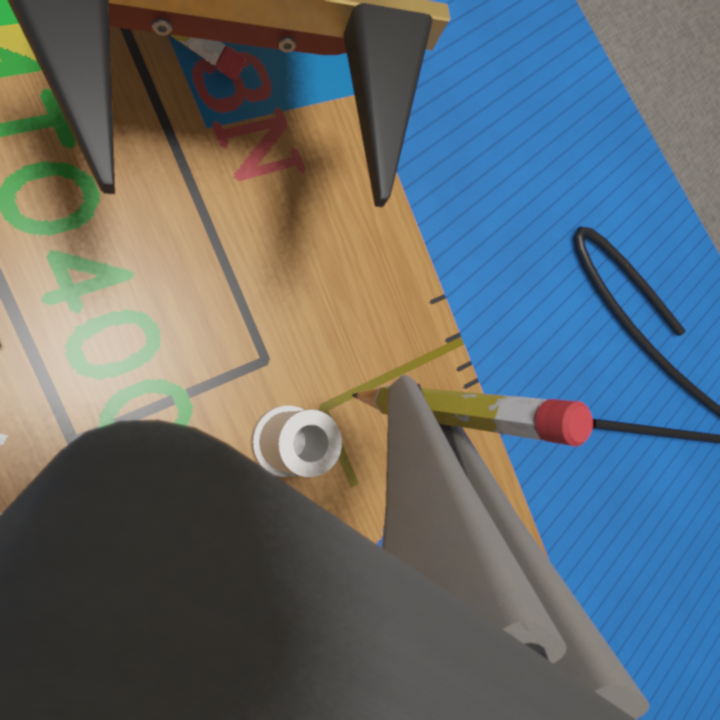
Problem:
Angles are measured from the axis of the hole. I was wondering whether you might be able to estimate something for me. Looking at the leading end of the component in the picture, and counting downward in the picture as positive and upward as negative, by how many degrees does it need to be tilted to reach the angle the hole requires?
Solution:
+6°
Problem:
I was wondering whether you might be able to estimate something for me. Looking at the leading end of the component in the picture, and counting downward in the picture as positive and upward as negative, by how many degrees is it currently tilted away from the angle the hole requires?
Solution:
-6°
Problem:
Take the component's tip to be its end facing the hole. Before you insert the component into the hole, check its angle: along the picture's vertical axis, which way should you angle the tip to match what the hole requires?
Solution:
Down
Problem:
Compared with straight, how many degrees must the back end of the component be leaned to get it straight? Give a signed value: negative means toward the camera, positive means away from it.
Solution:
-8°
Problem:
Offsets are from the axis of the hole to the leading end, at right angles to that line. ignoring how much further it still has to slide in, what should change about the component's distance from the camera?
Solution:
make it closer
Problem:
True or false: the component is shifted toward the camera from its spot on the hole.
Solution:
False
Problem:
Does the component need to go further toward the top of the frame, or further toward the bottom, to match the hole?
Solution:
Further toward the bottom
